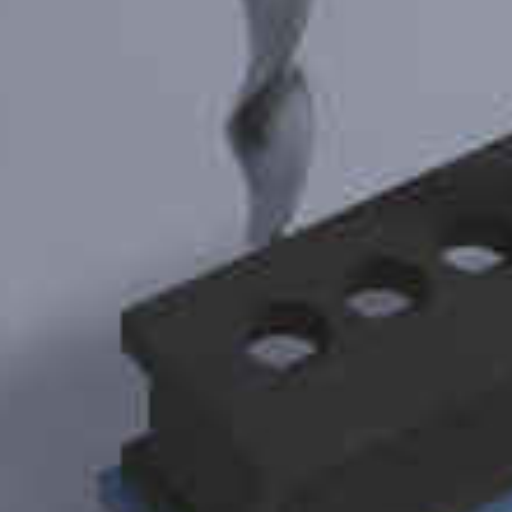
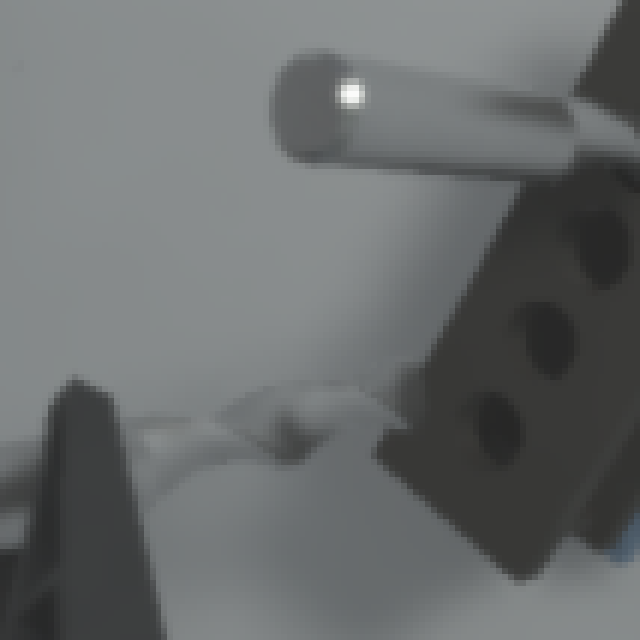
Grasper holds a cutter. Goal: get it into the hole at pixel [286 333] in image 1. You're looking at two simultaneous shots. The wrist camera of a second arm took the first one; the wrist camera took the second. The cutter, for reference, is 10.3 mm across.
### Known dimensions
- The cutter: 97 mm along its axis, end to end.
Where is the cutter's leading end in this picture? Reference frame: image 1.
[267, 221]

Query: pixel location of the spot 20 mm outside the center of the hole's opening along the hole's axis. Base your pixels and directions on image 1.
[297, 209]

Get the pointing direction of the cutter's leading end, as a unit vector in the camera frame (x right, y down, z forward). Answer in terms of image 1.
[0.07, 0.67, 0.74]

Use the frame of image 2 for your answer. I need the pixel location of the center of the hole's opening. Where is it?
[487, 431]

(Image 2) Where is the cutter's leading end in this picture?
[411, 393]

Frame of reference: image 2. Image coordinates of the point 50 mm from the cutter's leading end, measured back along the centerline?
[150, 461]

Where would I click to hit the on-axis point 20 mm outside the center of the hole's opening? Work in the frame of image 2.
[407, 446]

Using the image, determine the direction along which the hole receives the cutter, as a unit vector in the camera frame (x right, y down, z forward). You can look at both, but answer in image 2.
[0.64, 0.11, 0.76]

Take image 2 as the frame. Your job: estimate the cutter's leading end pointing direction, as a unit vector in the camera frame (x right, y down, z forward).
[0.65, 0.03, 0.76]

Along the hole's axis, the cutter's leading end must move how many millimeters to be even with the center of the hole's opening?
11.2 mm

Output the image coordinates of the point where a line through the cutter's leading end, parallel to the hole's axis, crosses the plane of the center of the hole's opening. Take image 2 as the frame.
[455, 387]

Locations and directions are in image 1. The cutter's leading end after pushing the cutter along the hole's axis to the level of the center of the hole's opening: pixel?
[263, 289]

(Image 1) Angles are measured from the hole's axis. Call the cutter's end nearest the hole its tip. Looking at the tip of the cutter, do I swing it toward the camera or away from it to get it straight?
Toward

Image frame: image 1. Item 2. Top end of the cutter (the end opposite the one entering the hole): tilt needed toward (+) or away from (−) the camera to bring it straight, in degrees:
-4°

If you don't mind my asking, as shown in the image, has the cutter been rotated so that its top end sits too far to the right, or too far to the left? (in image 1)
Its top end sits 2° too far to the left.

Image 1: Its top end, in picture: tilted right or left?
left

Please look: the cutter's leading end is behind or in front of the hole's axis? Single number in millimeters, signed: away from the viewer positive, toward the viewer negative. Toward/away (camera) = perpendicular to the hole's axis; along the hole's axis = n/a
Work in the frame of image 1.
+7.2

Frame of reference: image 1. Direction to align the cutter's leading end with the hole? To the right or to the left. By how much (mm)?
Right, 3.2 mm

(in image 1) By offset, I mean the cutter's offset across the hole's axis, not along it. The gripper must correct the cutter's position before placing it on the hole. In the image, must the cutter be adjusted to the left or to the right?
To the right

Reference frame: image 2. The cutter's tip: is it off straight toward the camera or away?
Toward, by 2°.

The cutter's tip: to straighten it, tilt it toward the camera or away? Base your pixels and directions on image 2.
Away, by 2°.
